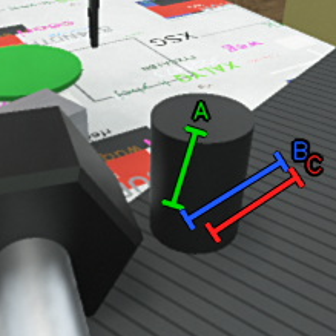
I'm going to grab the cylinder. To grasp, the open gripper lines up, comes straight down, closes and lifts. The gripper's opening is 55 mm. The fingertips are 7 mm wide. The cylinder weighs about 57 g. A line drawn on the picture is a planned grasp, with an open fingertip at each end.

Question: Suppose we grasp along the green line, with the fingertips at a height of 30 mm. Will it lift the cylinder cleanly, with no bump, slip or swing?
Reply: Yes
